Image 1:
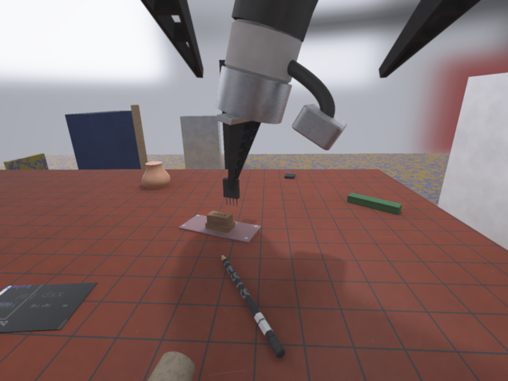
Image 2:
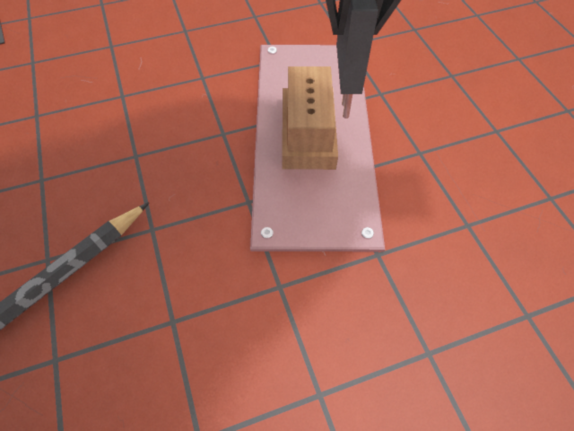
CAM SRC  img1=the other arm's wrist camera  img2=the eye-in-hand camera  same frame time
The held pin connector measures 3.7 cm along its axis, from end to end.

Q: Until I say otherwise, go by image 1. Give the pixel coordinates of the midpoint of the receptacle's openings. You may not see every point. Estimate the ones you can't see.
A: (219, 214)

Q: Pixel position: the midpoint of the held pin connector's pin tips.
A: (231, 205)

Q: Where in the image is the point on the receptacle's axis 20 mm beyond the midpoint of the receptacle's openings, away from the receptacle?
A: (218, 200)

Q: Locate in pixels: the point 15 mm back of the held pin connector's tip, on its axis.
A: (231, 194)

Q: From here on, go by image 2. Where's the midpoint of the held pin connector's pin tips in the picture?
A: (344, 98)

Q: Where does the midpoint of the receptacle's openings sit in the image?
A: (310, 95)

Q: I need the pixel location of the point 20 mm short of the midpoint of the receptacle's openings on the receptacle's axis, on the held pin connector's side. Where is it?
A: (313, 46)

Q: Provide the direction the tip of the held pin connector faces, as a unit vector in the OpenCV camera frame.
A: [0.00, 0.51, 0.86]

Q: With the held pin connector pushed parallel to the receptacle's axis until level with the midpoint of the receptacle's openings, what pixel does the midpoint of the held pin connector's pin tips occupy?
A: (340, 124)

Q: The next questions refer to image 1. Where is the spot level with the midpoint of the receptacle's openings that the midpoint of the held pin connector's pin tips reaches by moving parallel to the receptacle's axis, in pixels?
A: (232, 213)

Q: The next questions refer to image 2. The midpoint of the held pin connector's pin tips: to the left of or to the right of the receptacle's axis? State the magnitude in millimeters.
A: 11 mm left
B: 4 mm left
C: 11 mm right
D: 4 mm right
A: C

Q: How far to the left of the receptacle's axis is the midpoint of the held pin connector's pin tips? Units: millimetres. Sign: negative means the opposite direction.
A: -11

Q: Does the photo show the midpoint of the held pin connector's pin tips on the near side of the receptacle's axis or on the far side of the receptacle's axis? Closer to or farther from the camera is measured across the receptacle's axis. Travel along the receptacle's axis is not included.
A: near side

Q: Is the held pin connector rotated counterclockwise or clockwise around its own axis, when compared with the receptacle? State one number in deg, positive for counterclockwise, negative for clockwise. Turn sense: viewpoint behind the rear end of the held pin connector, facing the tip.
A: 0
